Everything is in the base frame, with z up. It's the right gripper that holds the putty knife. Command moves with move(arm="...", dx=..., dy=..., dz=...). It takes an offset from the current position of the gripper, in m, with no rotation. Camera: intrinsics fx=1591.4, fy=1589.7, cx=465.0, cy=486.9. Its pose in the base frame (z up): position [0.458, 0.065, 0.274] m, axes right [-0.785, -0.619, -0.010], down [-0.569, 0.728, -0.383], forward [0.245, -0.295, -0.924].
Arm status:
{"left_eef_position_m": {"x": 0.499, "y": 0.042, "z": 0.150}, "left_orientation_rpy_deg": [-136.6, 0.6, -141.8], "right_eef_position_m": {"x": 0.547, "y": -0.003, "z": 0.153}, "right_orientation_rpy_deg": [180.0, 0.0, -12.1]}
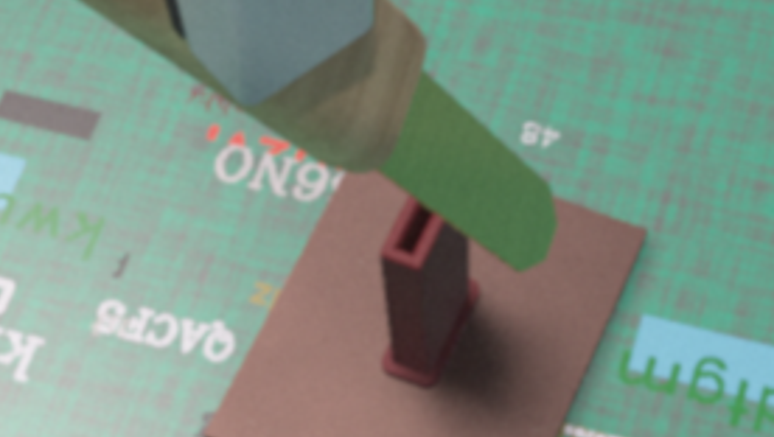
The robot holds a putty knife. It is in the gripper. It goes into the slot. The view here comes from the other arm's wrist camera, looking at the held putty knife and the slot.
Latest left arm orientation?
[-136.6, 0.6, -141.8]

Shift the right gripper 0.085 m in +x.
move(arm="right", dx=0.085, dy=0.000, dz=0.000)

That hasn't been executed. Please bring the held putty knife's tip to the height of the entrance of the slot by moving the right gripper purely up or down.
move(arm="right", dx=0.000, dy=0.000, dz=-0.012)
